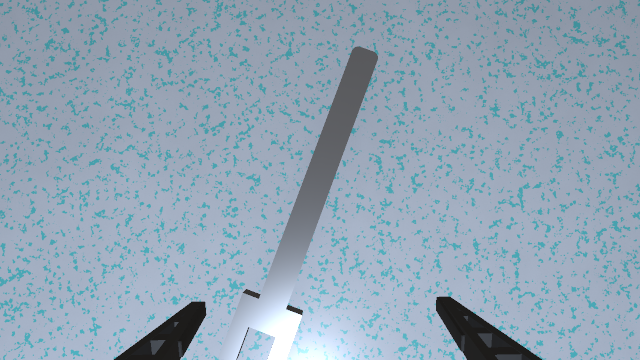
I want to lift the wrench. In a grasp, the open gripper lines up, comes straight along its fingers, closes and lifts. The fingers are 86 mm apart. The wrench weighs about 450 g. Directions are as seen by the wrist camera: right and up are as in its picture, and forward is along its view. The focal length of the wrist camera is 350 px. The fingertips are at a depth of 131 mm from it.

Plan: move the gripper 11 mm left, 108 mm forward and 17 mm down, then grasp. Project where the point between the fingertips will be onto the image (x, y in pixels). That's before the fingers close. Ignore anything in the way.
(304, 274)

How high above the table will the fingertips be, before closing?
7 mm

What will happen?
It swings in the fingers, since they grip too far from its center of mass.
